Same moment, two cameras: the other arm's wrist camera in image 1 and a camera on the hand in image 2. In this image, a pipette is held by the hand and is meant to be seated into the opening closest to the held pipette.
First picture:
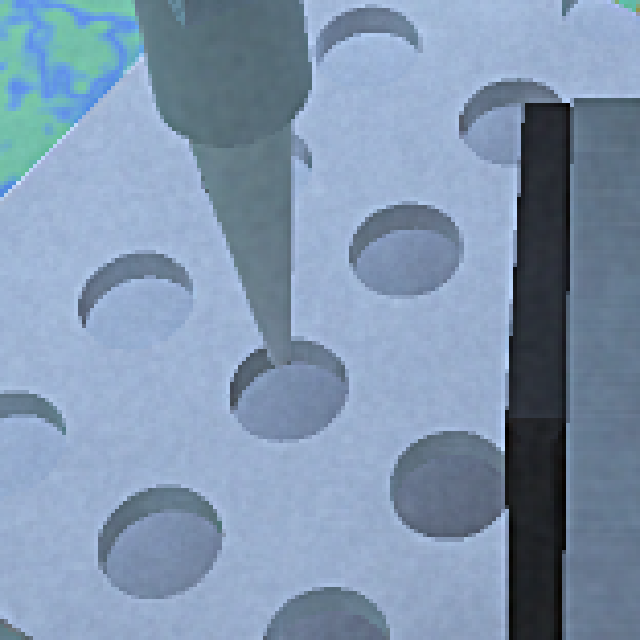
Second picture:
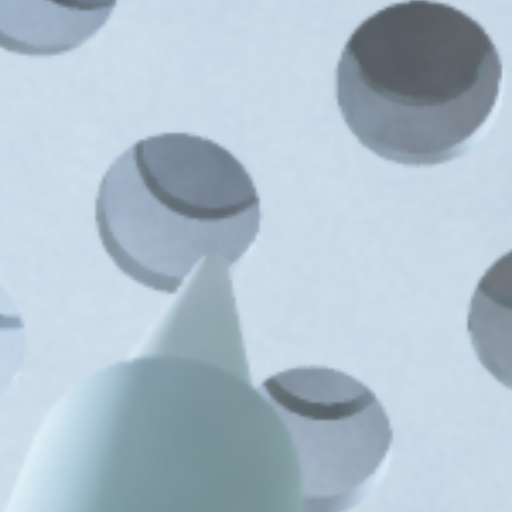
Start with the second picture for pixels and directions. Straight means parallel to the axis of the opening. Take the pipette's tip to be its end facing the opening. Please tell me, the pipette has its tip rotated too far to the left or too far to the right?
Too far to the left.
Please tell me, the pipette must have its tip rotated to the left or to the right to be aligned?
To the right.
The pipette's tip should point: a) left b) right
b
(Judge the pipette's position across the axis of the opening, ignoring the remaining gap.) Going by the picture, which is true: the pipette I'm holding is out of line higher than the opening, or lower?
lower
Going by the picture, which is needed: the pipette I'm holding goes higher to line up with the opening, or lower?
higher
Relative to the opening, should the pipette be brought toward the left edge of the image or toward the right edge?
It should be brought toward the left edge.
